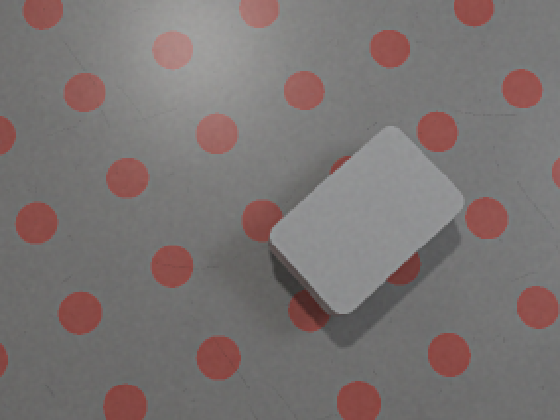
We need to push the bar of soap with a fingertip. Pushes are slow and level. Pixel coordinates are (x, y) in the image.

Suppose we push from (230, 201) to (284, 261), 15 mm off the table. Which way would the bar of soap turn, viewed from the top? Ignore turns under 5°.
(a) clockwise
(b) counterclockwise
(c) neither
b
